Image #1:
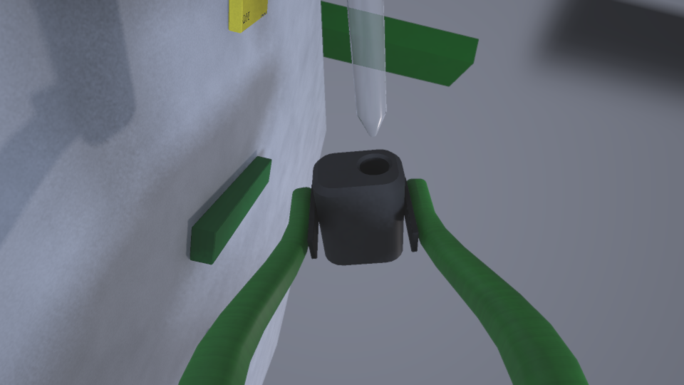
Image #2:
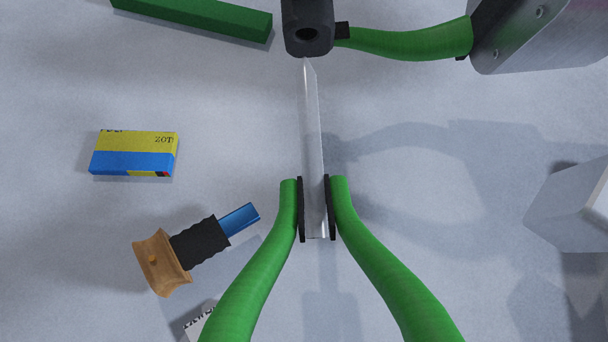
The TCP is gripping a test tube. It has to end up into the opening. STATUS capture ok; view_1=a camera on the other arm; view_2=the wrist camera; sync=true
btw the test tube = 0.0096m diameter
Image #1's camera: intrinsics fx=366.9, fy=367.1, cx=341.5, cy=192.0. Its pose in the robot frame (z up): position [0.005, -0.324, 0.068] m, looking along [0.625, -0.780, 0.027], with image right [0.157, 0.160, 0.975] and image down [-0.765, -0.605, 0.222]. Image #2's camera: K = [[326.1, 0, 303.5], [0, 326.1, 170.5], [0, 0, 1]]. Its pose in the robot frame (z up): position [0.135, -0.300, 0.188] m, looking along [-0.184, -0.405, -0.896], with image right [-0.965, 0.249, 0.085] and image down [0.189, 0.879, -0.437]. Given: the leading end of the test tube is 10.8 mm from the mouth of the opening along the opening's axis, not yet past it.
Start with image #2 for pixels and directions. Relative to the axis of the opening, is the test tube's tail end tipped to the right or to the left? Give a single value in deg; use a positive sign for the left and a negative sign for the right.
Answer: 0

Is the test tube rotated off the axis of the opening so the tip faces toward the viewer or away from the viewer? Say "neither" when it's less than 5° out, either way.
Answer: neither
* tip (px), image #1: (372, 134)
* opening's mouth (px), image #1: (374, 163)
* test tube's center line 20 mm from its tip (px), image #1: (369, 77)
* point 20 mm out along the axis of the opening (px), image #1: (372, 112)
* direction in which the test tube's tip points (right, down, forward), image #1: [0.10, 0.75, 0.65]
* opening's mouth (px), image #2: (306, 36)
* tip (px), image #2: (304, 57)
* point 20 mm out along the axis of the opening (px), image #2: (309, 76)
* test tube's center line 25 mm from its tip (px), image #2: (308, 109)
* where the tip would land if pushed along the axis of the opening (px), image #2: (302, 36)
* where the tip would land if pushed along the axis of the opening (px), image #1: (373, 161)
